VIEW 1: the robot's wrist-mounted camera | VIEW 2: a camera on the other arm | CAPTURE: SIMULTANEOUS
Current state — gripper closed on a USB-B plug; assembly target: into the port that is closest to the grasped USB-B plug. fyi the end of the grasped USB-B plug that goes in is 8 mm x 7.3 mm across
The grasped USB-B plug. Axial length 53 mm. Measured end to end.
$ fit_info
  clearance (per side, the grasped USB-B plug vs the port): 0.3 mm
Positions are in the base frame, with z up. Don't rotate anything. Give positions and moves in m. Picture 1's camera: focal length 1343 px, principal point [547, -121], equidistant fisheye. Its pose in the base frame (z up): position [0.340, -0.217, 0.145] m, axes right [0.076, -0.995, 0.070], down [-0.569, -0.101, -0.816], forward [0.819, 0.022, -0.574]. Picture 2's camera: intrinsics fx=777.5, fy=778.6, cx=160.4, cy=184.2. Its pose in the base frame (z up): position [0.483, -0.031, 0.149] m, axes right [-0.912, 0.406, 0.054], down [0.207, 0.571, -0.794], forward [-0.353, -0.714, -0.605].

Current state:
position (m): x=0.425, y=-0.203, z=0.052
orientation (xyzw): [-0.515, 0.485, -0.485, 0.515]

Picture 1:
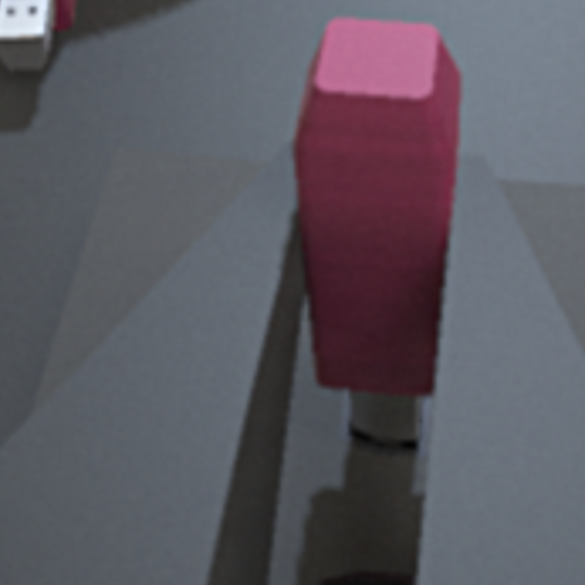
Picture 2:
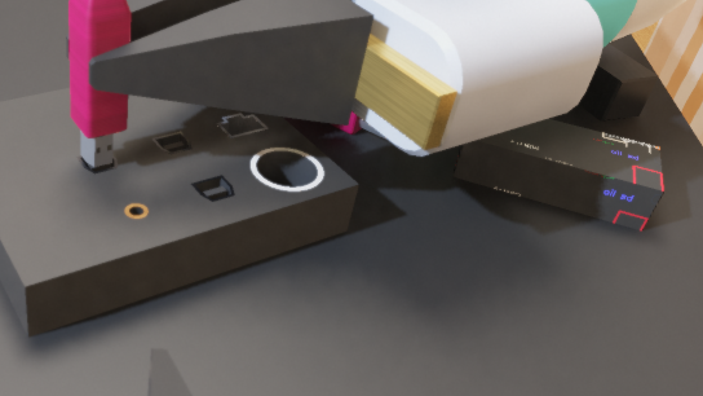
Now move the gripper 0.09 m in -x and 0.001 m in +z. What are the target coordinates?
x=0.335, y=-0.203, z=0.053
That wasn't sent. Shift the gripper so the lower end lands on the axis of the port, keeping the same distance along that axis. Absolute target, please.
x=0.425, y=-0.203, z=0.052
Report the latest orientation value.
[-0.515, 0.485, -0.485, 0.515]
